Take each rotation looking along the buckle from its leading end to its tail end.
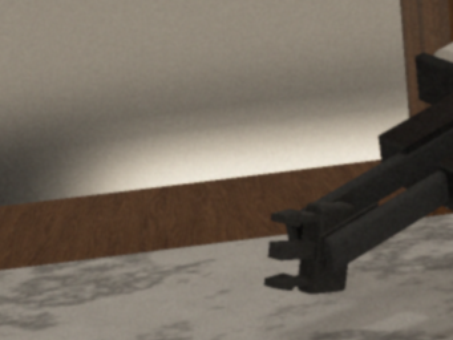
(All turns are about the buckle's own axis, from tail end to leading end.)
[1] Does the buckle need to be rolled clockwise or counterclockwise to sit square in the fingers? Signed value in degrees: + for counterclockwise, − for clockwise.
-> -10.9
